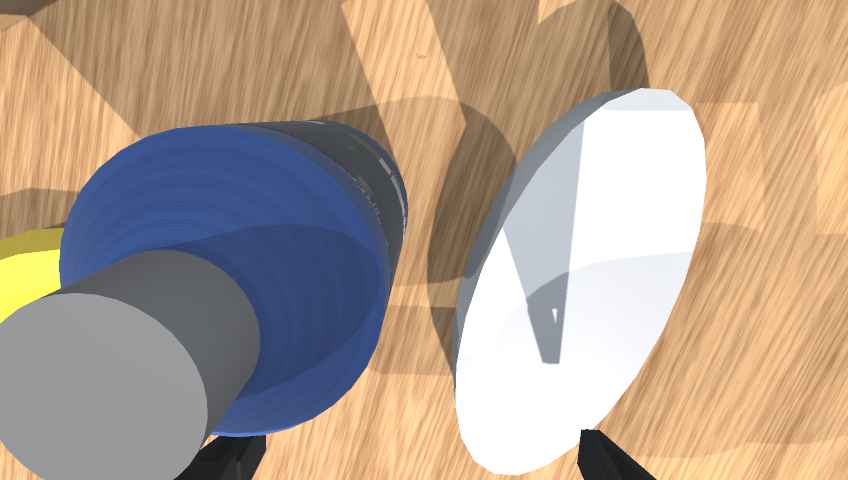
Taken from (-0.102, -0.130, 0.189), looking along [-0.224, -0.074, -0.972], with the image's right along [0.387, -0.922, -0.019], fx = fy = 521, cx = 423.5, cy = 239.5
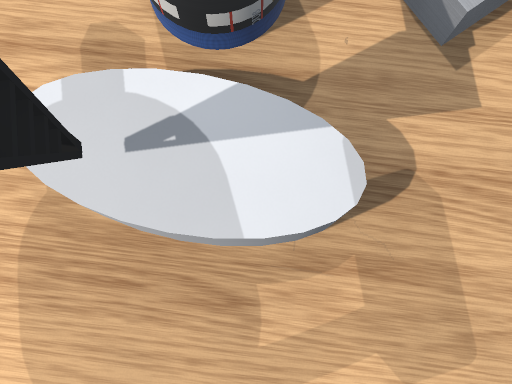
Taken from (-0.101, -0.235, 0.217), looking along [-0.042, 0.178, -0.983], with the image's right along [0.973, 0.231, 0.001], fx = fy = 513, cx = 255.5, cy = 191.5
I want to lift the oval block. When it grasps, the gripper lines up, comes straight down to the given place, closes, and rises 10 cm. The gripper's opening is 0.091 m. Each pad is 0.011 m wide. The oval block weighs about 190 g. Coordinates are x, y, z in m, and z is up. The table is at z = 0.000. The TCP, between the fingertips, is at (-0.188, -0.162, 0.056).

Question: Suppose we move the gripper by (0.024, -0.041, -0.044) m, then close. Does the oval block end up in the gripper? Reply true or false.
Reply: true

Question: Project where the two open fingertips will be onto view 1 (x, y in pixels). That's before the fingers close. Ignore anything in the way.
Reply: (427, 348) and (675, 358)

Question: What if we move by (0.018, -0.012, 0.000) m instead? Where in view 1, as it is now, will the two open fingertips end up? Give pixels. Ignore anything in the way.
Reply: (324, 397) and (644, 410)

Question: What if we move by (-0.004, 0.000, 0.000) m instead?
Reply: (261, 444) and (572, 457)

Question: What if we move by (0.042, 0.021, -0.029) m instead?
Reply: (274, 252) and (556, 263)

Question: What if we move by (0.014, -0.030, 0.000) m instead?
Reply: (379, 431) and (695, 444)
